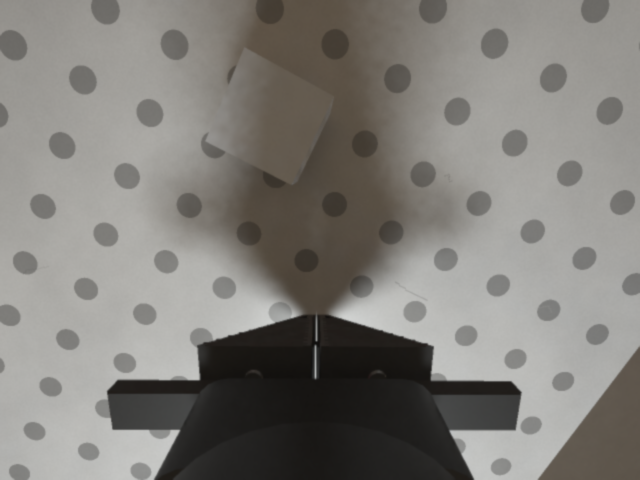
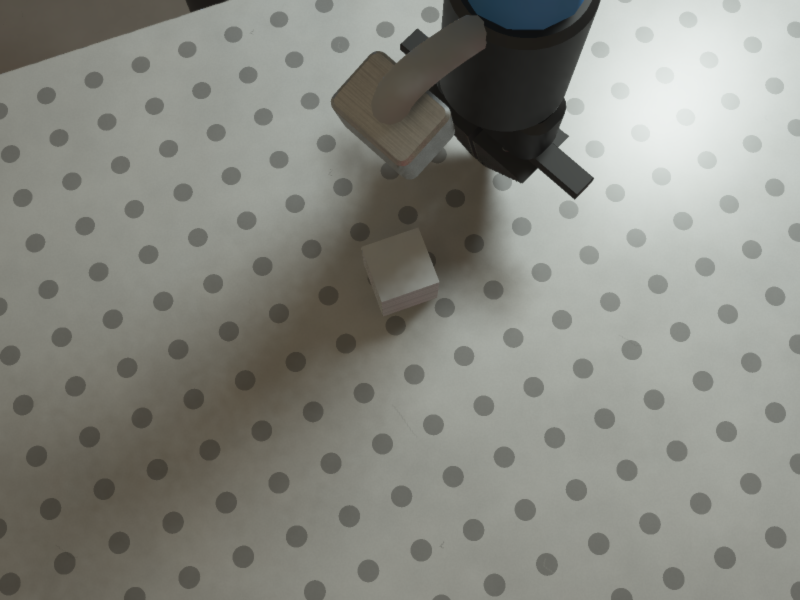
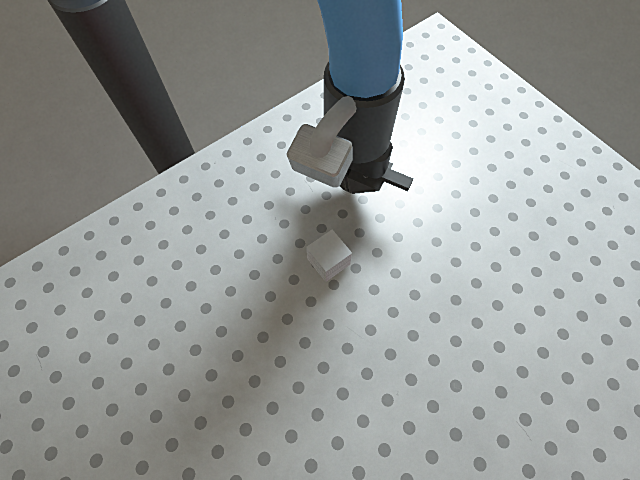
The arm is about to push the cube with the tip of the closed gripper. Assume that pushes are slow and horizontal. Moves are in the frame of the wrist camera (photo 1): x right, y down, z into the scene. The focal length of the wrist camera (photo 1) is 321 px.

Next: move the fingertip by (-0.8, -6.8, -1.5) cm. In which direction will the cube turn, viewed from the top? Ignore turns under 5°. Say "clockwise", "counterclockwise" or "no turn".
counterclockwise

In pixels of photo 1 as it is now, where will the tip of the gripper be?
(294, 160)

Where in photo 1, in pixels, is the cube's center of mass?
(275, 125)

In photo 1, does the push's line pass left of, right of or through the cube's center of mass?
Right of it
